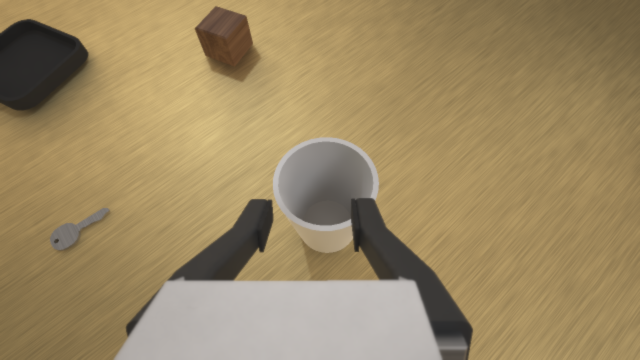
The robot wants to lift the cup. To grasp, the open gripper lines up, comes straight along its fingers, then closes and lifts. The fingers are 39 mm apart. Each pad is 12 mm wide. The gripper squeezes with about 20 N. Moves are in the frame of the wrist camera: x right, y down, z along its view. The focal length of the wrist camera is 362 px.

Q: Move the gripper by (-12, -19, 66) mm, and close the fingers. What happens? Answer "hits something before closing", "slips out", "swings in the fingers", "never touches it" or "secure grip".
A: secure grip

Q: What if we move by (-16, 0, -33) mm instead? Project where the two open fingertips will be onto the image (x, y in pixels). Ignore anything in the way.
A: (225, 215) and (319, 215)

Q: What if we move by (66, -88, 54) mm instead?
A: (385, 67) and (446, 66)

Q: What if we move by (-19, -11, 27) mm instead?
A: (245, 185) and (313, 185)

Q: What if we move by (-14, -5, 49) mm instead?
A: (261, 196) and (322, 195)

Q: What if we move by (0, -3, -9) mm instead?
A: (270, 204) and (352, 203)

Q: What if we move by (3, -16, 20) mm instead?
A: (282, 177) and (353, 176)

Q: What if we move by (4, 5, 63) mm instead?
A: (290, 208) and (348, 208)

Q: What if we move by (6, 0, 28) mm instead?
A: (290, 205) and (357, 205)
